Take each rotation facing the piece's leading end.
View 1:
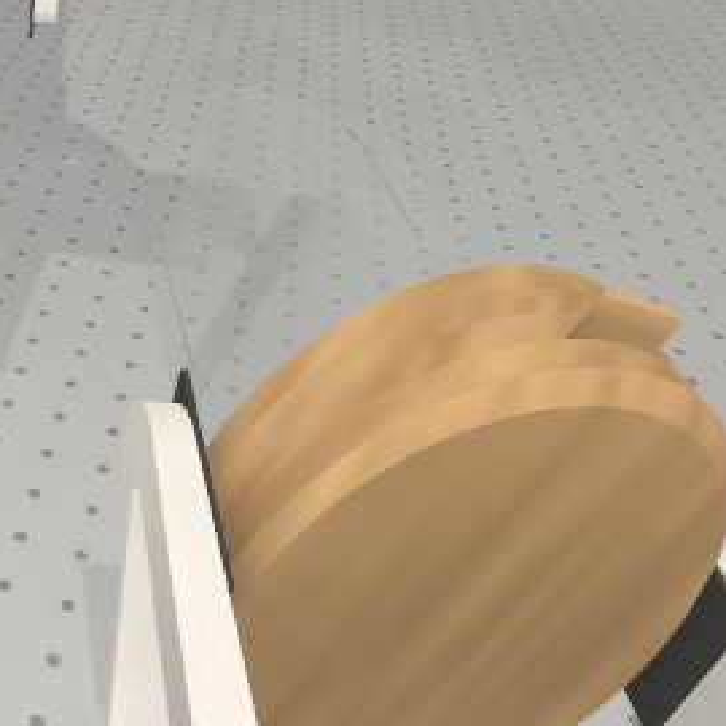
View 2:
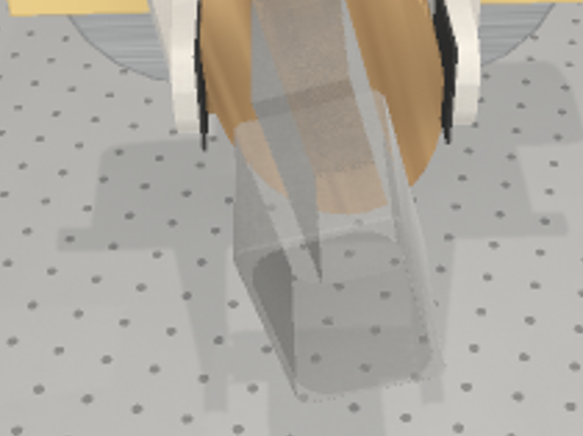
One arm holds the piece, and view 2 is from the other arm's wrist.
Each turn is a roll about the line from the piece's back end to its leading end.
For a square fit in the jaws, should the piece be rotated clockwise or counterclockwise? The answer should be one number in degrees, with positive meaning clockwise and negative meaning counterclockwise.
15
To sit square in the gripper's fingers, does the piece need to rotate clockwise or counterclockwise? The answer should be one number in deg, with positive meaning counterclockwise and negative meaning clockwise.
-15
